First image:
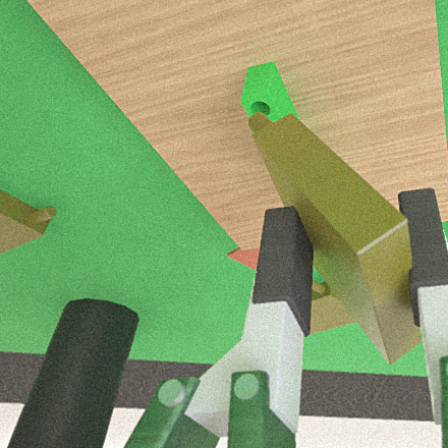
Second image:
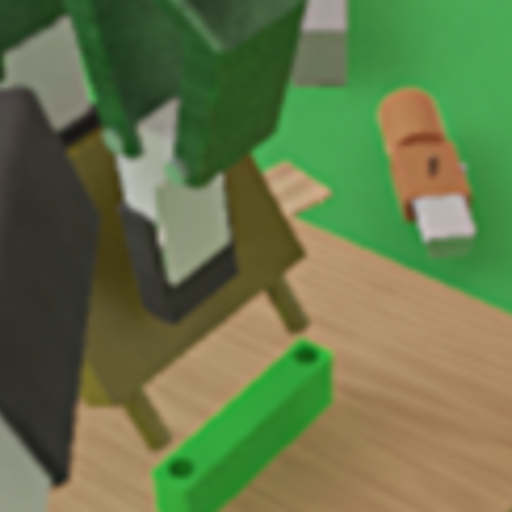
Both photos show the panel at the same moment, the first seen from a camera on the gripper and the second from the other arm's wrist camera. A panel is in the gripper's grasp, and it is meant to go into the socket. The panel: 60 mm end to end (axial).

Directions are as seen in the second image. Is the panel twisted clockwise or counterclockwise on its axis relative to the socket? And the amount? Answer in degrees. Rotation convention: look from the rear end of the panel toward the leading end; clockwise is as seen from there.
5° clockwise
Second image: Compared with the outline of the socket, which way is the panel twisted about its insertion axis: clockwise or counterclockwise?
It's twisted clockwise.
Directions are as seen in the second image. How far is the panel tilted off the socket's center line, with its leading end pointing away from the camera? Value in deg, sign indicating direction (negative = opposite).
-24
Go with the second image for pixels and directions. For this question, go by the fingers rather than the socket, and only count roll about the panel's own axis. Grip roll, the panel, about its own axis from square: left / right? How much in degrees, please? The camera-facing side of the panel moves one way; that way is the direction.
1° right
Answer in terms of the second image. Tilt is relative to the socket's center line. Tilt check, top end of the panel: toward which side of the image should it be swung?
Right
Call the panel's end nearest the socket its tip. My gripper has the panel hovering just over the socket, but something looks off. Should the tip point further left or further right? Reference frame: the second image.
Further left.
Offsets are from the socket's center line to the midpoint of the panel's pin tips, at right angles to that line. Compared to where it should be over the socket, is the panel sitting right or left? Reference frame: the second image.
left
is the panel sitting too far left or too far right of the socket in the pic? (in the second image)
too far left
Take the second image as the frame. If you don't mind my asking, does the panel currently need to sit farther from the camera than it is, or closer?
farther
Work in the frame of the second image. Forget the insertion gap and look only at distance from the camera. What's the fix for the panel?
Move it away from the camera.
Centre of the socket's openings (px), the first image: [285, 157]
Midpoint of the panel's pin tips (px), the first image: [279, 173]
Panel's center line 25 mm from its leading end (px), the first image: [319, 218]
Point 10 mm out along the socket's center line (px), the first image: [283, 179]
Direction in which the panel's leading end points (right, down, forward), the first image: [-0.54, -0.58, 0.62]
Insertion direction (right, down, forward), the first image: [0.01, -0.81, 0.59]
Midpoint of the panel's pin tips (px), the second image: [234, 385]
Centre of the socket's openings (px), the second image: [246, 409]
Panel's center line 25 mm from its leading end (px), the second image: [175, 286]
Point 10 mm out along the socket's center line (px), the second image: [244, 377]
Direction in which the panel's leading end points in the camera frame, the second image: [0.46, 0.87, 0.17]
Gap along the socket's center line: 10.1 mm
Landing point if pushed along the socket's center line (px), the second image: [236, 418]
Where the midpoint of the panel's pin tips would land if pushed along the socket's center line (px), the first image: [282, 150]
